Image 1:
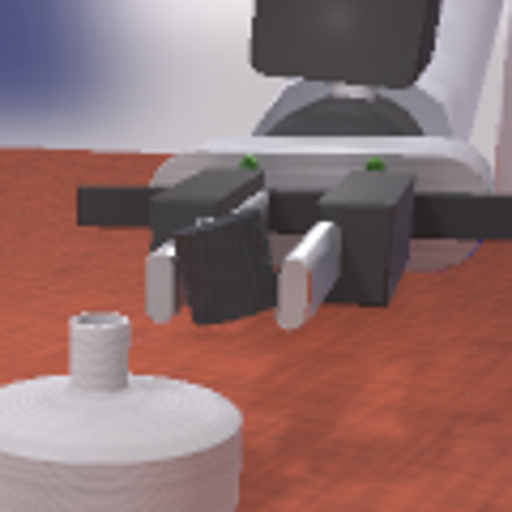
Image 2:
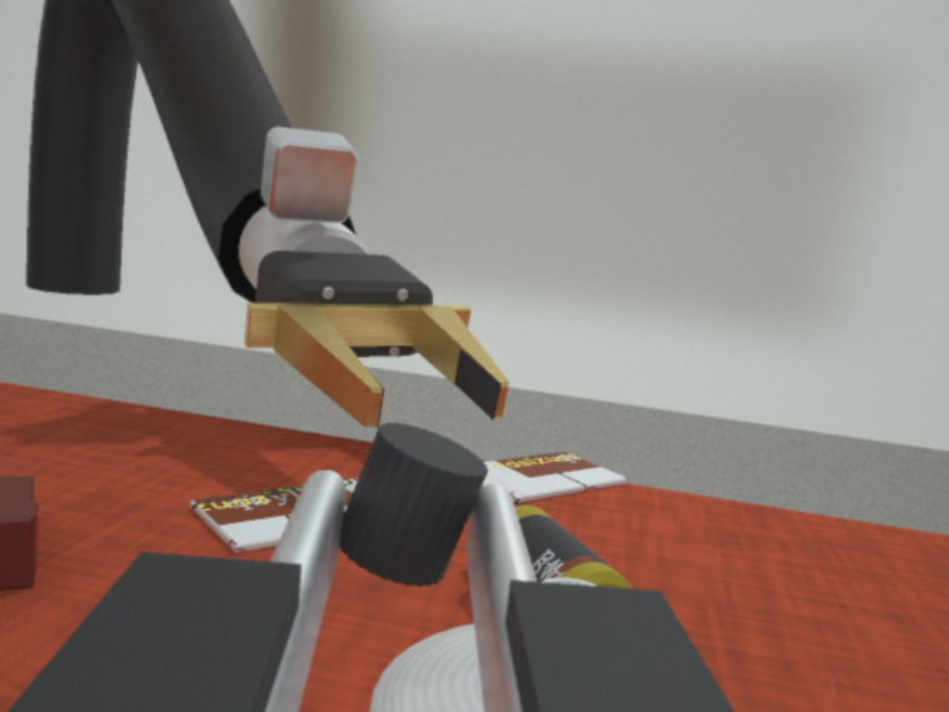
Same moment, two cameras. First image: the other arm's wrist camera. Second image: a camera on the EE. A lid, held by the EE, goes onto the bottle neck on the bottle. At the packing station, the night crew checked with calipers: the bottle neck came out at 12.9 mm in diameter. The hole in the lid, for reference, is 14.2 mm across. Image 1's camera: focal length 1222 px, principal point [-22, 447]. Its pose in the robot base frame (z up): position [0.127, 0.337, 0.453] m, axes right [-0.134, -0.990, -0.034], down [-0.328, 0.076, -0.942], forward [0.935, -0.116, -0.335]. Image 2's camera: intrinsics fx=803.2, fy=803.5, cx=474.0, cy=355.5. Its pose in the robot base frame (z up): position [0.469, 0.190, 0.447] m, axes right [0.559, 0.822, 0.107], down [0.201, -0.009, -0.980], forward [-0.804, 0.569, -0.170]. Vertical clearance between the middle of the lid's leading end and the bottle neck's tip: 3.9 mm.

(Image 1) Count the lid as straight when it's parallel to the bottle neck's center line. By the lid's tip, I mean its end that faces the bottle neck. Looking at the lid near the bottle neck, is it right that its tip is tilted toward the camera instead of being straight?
Yes
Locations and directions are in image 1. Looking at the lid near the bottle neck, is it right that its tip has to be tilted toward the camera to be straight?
No
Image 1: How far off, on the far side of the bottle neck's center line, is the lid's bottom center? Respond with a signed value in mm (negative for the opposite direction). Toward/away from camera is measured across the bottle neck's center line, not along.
-9.3
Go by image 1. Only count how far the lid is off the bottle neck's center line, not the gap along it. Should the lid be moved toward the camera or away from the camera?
away from the camera
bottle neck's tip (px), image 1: [99, 319]
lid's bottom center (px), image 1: [237, 312]
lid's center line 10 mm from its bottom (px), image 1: [226, 265]
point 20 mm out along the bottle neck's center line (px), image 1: [99, 227]
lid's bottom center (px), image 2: [390, 554]
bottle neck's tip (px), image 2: [573, 594]
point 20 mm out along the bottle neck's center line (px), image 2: [589, 477]
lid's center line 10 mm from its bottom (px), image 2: [413, 499]
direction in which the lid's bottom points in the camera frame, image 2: [-0.38, 0.91, 0.15]
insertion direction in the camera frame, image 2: [-0.11, 0.98, 0.17]
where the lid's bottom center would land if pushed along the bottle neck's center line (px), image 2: [388, 576]
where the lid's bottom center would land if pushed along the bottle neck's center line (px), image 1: [237, 330]
